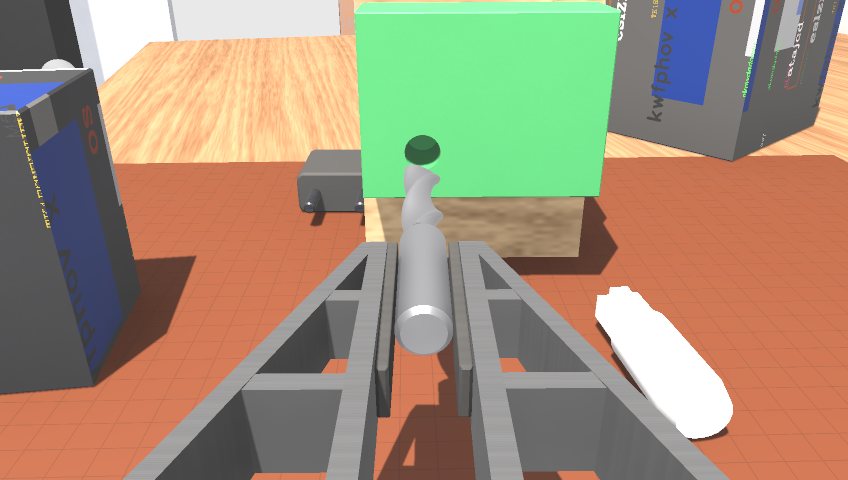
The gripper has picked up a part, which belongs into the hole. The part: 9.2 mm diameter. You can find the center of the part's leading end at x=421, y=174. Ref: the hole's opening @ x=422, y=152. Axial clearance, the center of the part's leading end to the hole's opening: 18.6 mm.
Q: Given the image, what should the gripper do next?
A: It's lined up and straight, so push it straight in.
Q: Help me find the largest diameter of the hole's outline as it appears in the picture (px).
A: 36 px
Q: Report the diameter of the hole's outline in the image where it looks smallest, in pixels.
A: 34 px
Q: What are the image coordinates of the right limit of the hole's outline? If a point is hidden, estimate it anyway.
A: x=440, y=152
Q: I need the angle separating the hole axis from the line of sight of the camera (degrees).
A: 17.7 degrees
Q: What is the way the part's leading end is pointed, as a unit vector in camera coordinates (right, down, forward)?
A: [-0.01, -0.43, 0.90]
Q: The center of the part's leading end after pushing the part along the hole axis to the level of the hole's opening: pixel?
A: x=421, y=152
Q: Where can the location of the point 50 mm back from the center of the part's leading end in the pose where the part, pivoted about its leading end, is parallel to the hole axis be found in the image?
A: x=422, y=266
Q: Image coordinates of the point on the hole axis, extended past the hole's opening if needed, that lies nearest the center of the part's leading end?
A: x=422, y=174
